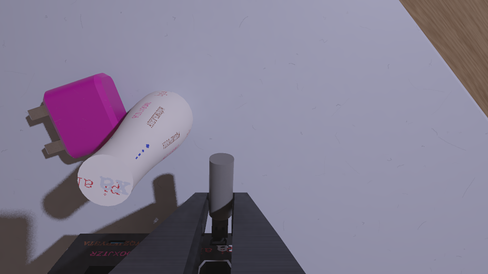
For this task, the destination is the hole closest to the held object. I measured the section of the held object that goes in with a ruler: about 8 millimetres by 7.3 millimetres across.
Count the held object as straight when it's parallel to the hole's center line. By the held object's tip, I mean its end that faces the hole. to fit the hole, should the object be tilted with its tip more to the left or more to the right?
right
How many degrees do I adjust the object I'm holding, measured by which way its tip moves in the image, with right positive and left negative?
2°
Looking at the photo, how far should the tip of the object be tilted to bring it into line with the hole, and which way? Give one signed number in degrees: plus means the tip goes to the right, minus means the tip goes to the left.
2°
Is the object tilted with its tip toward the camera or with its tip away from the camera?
It's tilted 10° with its tip away from the camera.
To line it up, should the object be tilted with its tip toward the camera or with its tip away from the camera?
Tilt it 10° with its tip toward the camera.
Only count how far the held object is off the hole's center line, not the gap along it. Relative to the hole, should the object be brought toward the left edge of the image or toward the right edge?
It should be brought toward the left edge.
